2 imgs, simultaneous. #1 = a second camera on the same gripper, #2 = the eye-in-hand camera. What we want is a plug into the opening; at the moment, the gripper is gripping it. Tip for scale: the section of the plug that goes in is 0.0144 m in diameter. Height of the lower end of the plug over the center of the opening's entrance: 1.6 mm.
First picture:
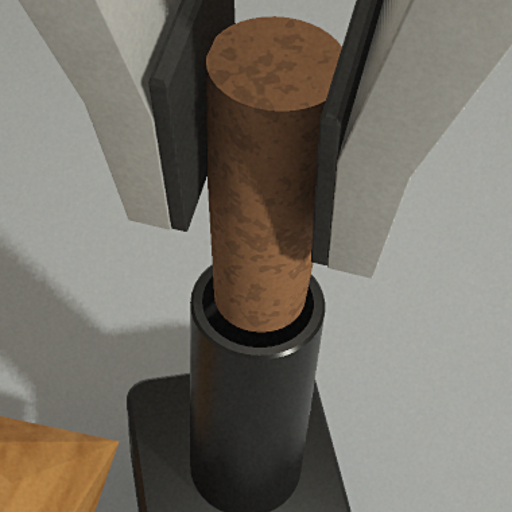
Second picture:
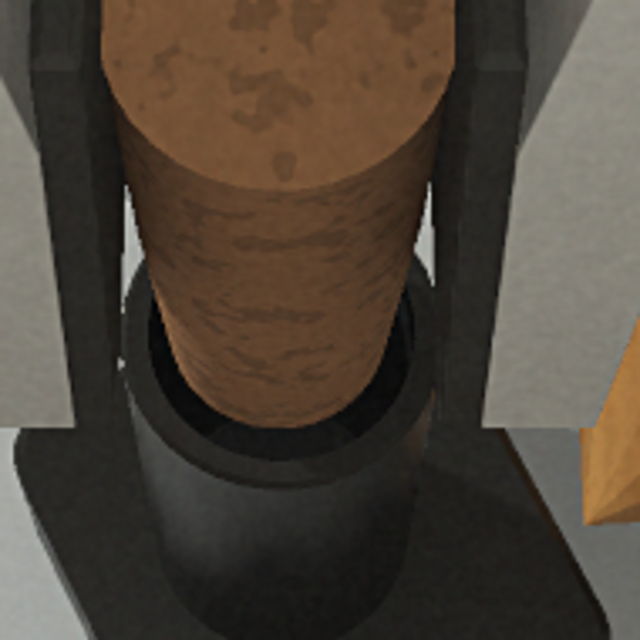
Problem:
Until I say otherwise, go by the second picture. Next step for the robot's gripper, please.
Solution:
It's lined up and straight, so guide it straight in.

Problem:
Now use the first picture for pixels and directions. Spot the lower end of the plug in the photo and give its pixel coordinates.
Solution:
(259, 294)

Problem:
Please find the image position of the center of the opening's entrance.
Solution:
(258, 301)

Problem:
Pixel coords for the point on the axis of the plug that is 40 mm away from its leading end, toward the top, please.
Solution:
(277, 68)

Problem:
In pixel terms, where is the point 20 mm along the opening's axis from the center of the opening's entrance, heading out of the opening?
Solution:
(265, 202)

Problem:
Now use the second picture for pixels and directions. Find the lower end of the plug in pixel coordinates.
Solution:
(278, 323)

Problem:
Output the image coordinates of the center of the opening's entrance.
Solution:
(281, 331)

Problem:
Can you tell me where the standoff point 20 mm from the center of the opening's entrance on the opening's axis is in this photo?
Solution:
(281, 207)

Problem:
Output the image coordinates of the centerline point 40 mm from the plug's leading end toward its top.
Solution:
(278, 29)

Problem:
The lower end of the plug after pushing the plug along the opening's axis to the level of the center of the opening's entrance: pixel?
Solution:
(278, 331)

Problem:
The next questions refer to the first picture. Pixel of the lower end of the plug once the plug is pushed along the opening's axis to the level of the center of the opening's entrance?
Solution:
(259, 301)

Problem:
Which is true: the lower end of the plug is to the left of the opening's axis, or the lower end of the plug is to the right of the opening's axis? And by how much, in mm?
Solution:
right, 0.2 mm
